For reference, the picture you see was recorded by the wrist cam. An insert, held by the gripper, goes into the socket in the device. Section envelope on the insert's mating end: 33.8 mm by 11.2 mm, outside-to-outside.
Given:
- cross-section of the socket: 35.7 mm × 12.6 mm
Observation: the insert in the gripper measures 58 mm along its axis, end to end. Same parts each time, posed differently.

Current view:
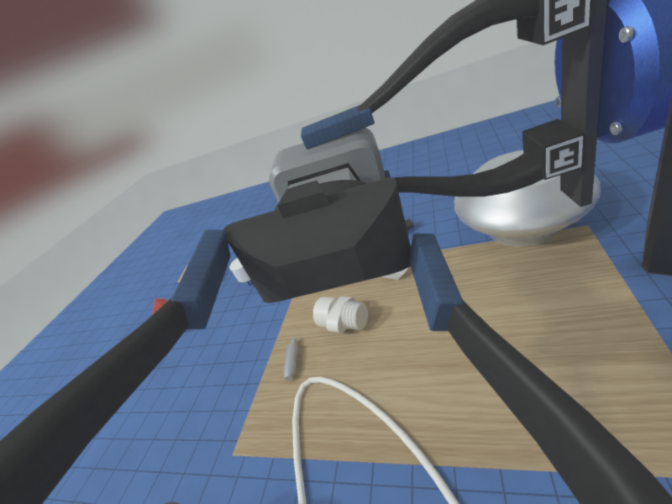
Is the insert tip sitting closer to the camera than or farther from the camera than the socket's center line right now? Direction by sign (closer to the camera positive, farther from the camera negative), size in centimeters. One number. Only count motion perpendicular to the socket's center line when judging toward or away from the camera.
0.01

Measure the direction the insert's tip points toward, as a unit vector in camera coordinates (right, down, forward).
[-0.02, -0.60, 0.80]

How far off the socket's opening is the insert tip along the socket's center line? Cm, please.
0.26 cm

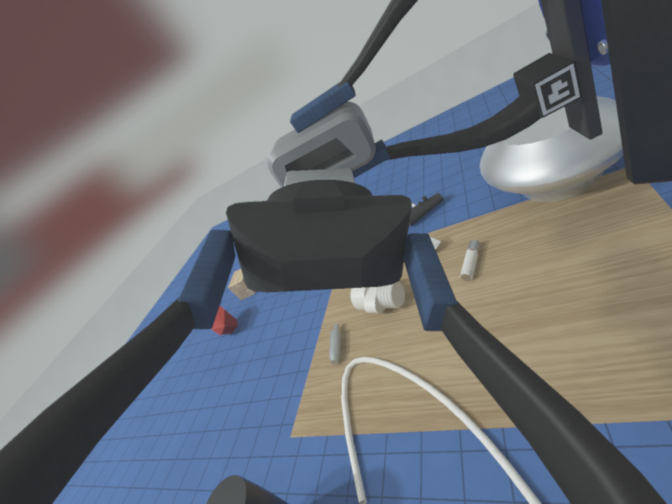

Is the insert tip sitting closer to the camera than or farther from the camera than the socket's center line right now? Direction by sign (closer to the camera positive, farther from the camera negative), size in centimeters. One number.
-0.05

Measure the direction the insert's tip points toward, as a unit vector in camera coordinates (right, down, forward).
[-0.04, -0.65, 0.76]

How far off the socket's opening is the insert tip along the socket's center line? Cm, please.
1.69 cm

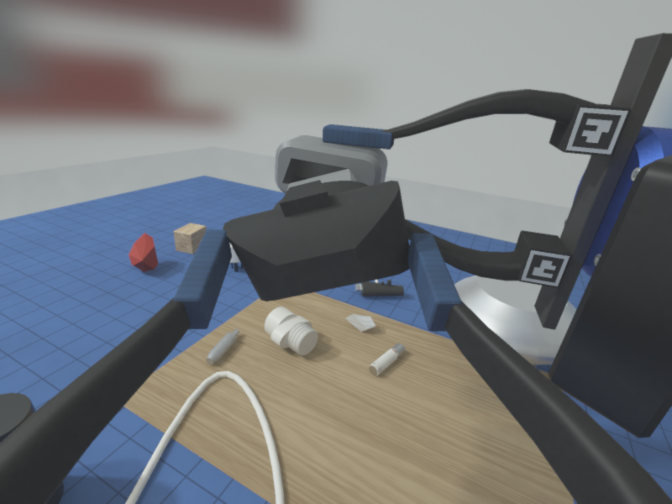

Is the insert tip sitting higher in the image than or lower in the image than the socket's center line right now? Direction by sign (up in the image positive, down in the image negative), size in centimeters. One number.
-0.23

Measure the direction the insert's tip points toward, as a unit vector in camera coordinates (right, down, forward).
[-0.02, -0.60, 0.80]

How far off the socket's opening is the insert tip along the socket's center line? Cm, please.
0.79 cm

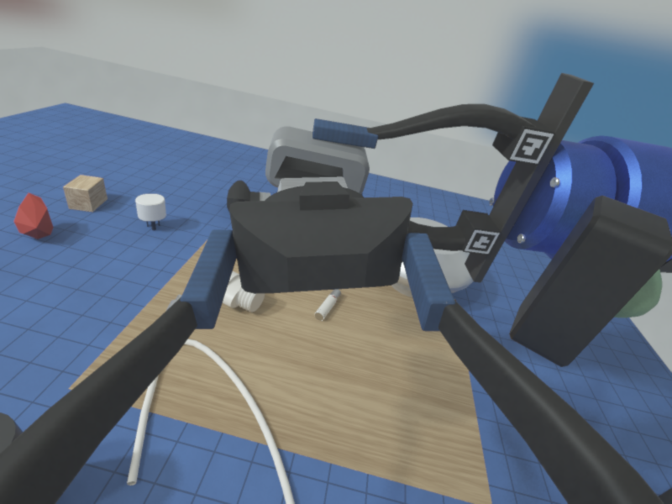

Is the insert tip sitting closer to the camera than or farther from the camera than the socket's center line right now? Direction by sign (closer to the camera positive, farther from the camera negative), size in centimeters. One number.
0.28

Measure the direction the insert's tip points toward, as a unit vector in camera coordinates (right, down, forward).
[-0.12, -0.58, 0.80]

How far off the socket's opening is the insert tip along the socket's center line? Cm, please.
2.15 cm

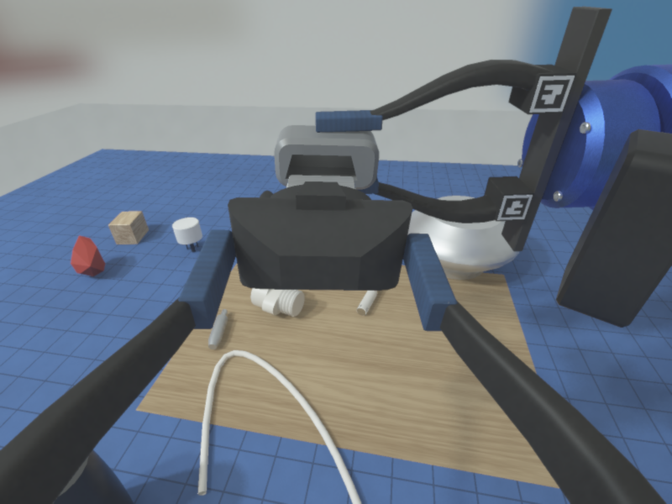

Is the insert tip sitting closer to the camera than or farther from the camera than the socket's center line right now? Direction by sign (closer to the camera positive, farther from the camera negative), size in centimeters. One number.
0.00

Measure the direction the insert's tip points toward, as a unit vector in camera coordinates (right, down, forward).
[-0.02, -0.60, 0.80]

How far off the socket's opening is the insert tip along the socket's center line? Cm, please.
2.05 cm

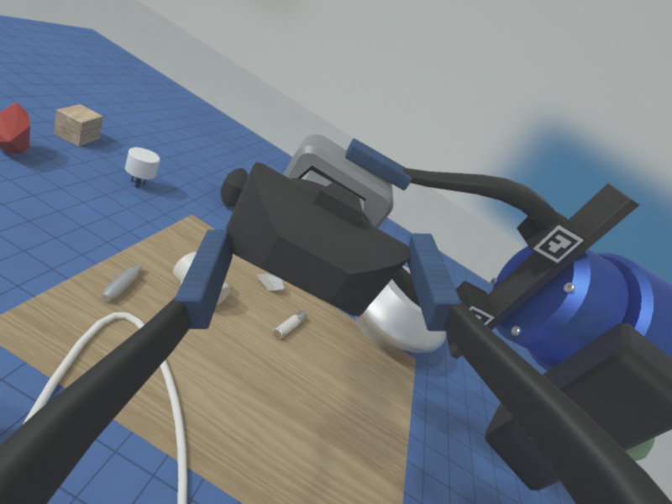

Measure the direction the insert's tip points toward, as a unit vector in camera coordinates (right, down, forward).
[0.14, -0.53, 0.84]

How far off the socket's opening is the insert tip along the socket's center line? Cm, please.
0.19 cm

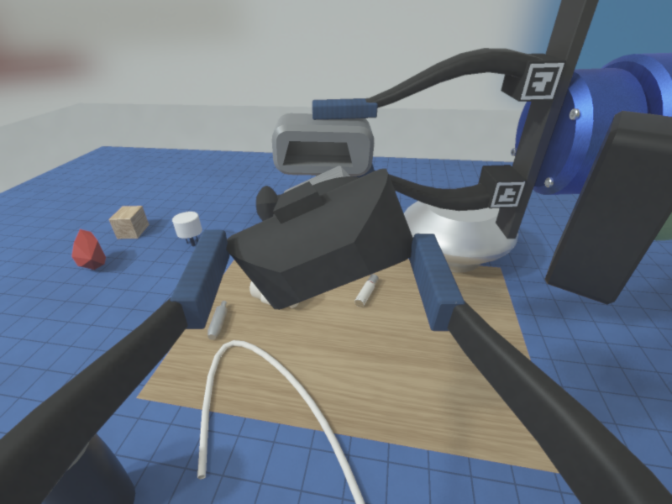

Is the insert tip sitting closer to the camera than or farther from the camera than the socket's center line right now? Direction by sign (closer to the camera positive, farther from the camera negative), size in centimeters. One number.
-0.42

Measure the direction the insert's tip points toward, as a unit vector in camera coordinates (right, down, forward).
[-0.08, -0.59, 0.81]

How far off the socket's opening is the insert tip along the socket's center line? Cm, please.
2.85 cm

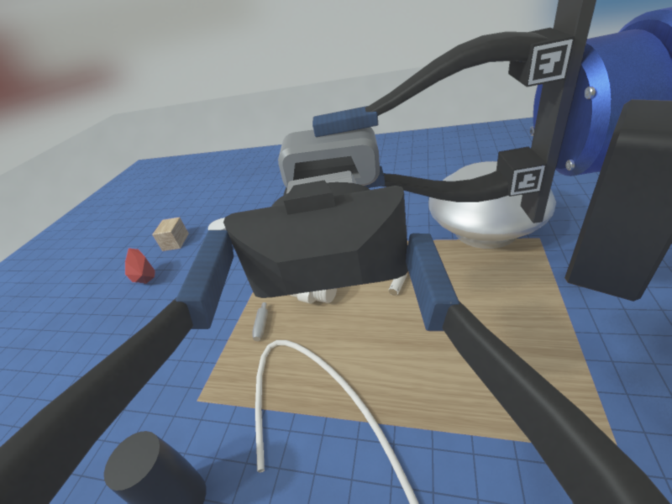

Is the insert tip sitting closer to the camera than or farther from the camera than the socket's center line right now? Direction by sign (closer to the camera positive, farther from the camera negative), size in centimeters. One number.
0.59

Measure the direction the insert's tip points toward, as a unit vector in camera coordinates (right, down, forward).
[-0.02, -0.60, 0.80]

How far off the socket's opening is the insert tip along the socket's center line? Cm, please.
2.58 cm
